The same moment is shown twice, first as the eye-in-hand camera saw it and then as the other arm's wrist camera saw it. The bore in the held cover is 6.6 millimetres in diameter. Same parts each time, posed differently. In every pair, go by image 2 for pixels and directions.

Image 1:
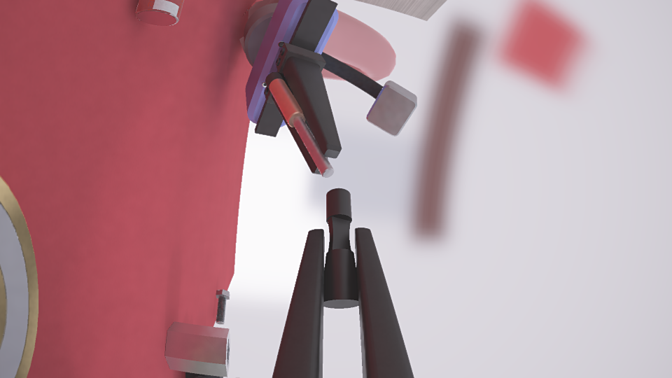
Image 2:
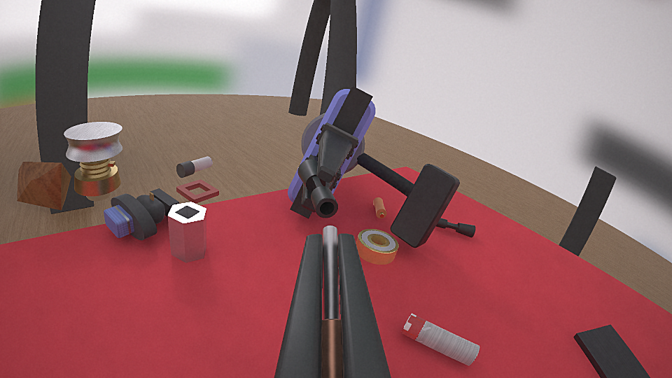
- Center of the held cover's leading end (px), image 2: (327, 208)
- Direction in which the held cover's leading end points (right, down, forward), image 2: [0.22, 0.40, -0.89]

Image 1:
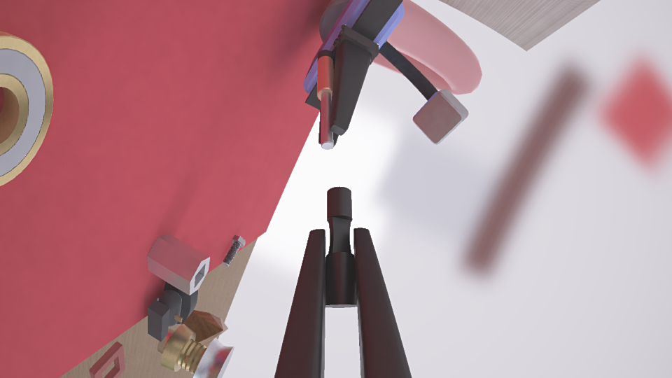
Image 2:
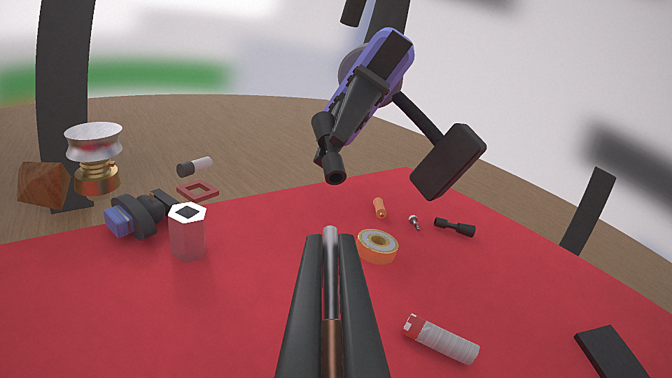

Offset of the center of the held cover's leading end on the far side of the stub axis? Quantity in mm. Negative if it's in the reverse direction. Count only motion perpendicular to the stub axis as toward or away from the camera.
-3.4
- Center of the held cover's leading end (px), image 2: (336, 178)
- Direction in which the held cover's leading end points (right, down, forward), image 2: [0.15, 0.73, -0.67]

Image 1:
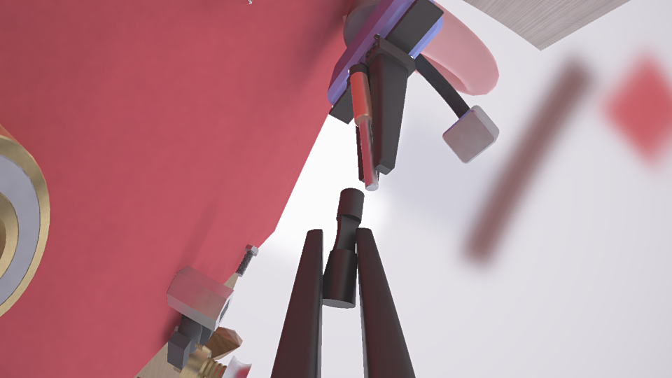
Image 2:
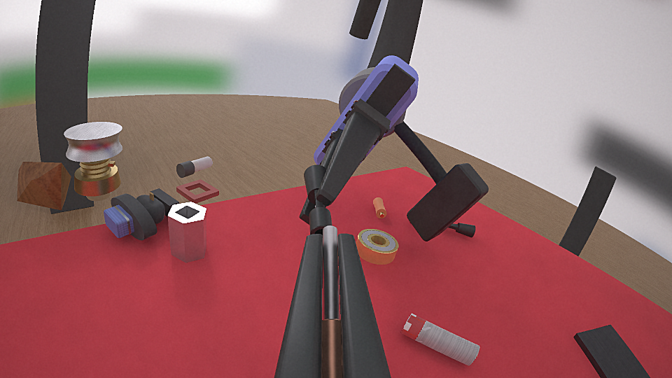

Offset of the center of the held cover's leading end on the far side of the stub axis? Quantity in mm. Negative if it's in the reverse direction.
8.0
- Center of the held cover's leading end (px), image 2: (321, 234)
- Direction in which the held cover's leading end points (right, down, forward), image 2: [0.09, 0.58, -0.81]

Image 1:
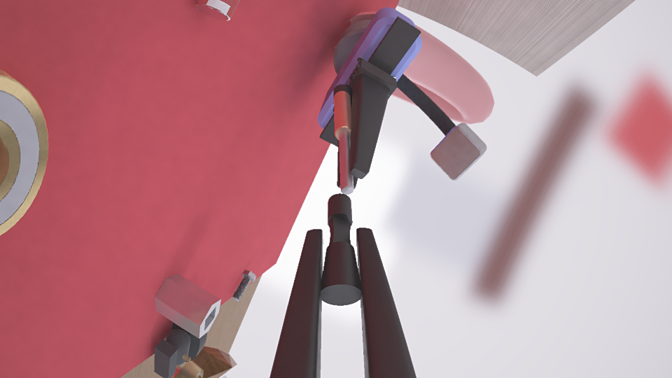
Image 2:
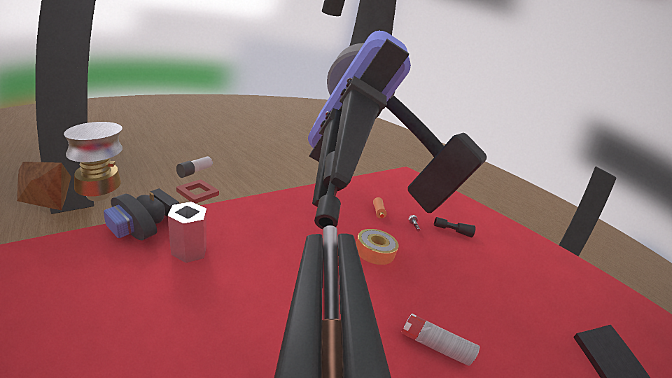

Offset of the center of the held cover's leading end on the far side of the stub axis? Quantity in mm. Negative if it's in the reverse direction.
3.2
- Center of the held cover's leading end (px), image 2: (325, 222)
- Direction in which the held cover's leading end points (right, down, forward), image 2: [-0.13, 0.63, -0.77]

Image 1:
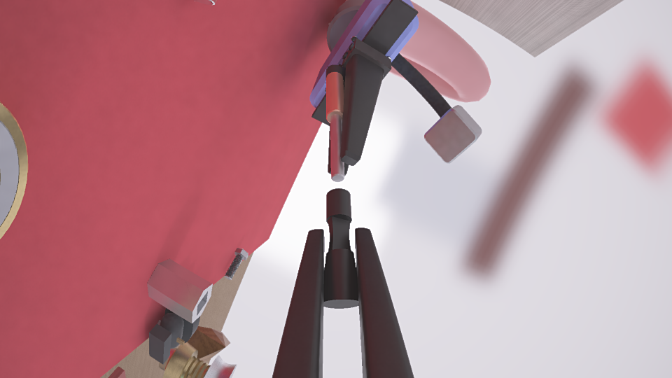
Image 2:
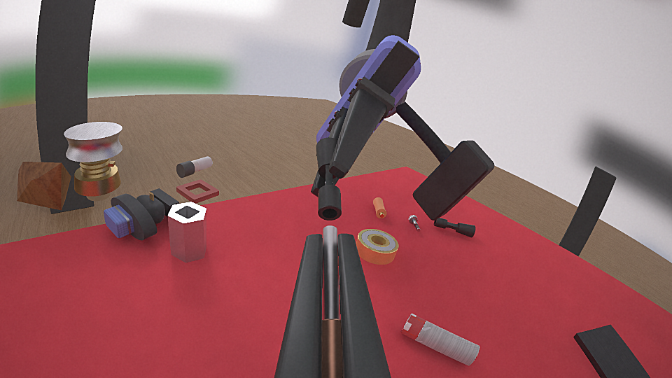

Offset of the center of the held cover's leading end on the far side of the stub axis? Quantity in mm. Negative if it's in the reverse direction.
0.0
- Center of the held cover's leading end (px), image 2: (329, 213)
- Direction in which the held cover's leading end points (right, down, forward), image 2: [0.01, 0.70, -0.71]

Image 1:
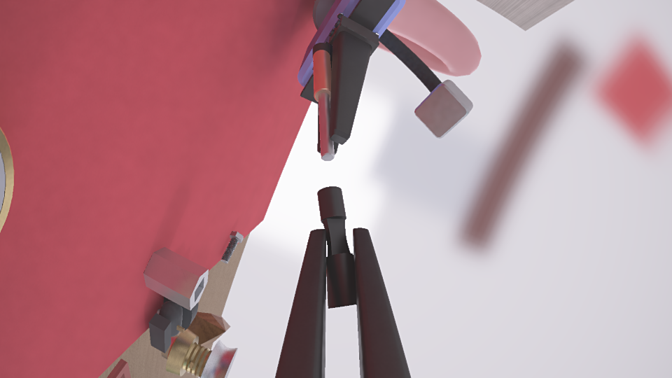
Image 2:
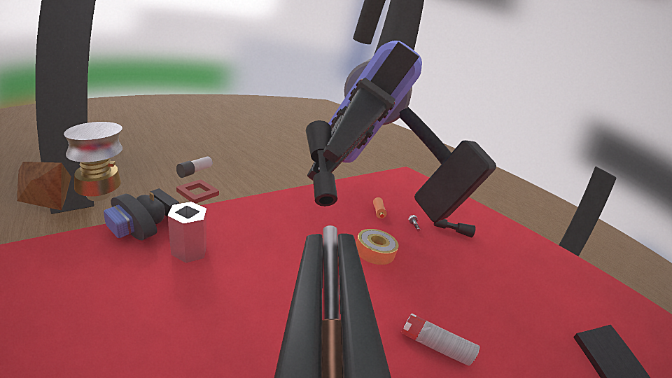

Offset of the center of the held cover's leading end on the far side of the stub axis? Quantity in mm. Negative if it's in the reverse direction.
-0.6
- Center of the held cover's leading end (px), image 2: (326, 200)
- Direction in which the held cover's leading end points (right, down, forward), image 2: [0.10, 0.79, -0.60]
